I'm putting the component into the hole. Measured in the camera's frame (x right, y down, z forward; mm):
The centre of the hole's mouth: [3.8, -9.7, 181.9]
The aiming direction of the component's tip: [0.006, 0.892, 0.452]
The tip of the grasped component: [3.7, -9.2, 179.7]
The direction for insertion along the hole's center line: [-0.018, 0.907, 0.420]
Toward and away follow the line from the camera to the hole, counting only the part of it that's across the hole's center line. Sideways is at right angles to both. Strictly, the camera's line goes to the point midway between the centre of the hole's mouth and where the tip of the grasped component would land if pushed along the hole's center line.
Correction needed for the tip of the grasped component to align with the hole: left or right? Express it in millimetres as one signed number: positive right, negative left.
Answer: 0.0
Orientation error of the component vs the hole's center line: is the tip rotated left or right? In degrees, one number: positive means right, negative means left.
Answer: 1
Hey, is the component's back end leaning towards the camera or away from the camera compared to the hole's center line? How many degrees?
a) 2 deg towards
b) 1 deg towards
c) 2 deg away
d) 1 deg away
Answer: a
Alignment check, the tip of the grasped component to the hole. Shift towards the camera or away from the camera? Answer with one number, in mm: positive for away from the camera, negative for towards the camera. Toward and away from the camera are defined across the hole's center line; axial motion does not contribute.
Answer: 2.2
